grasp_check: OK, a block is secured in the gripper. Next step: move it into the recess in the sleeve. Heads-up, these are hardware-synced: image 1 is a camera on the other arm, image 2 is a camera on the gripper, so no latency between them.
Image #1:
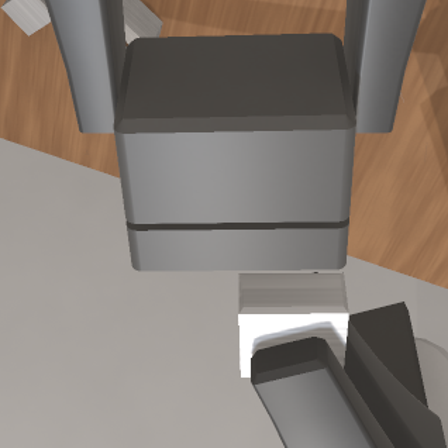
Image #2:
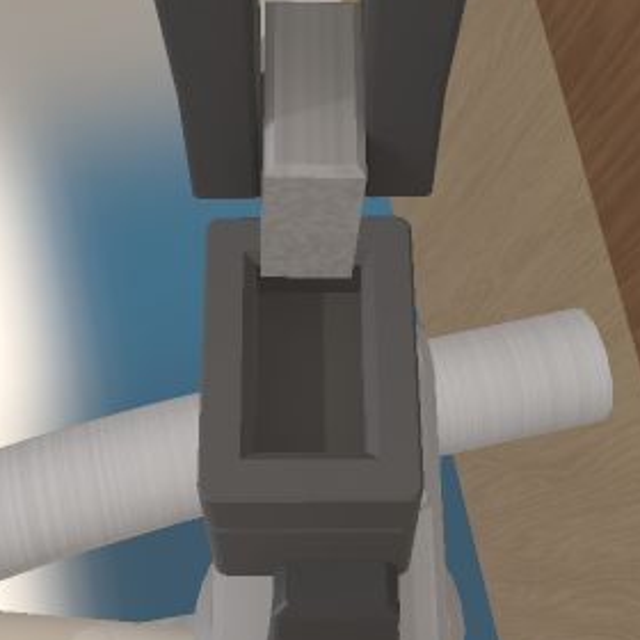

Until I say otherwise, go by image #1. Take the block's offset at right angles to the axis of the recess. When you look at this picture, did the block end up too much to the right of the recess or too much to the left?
right

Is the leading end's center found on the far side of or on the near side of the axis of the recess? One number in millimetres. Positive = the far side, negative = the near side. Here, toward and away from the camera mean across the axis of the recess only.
0.0

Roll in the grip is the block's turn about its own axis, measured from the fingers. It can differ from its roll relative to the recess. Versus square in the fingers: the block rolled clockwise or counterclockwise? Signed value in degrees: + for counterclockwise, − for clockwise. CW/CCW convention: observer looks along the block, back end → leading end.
0

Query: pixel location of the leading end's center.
[292, 290]

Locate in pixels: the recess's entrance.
[237, 218]

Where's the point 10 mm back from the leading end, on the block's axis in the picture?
[291, 323]

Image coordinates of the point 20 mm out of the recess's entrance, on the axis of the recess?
[240, 297]

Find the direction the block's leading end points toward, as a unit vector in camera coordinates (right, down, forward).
[-0.05, -0.78, -0.63]

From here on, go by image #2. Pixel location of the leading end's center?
[304, 197]

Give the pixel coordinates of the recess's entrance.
[309, 350]

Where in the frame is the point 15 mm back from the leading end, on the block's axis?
[311, 118]

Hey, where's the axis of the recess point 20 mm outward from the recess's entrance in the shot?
[307, 268]

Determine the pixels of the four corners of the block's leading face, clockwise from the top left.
[270, 125], [338, 126], [341, 274], [269, 272]

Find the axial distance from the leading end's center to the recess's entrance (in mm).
17.7

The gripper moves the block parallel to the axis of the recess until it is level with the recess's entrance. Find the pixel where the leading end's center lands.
[306, 274]

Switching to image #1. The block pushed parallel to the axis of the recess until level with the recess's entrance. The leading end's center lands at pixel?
[293, 219]

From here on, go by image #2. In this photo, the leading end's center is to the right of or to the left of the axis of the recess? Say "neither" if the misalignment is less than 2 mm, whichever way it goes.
neither

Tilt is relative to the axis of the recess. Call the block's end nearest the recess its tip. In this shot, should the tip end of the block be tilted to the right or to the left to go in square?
It should be tilted to the right.

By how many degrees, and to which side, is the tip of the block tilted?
3° to the left
